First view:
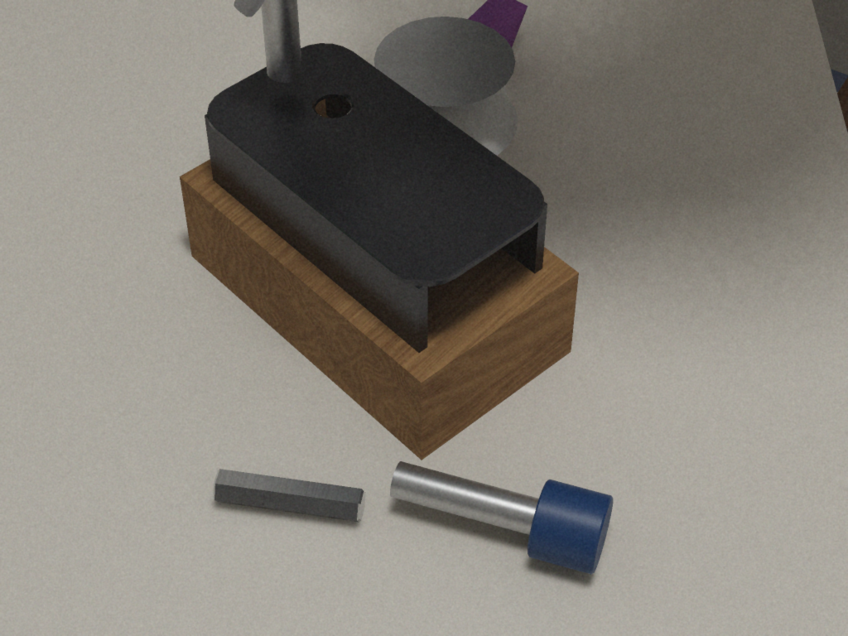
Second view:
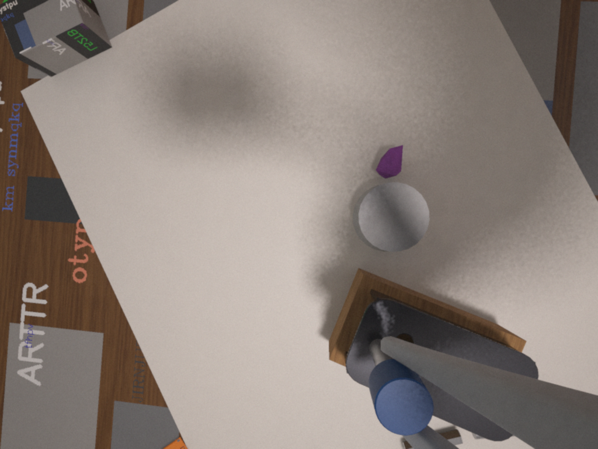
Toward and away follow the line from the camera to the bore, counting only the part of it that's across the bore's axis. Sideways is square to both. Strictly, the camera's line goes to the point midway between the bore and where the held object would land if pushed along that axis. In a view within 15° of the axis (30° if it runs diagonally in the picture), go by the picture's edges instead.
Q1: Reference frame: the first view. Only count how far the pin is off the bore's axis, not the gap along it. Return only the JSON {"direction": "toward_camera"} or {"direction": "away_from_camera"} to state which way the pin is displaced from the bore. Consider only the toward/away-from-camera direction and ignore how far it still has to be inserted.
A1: {"direction": "away_from_camera"}

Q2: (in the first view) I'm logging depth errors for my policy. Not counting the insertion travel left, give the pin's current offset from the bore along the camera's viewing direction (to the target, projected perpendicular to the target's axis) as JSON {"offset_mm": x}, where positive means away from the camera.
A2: {"offset_mm": 7.3}

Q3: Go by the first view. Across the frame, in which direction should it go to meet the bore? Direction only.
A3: right
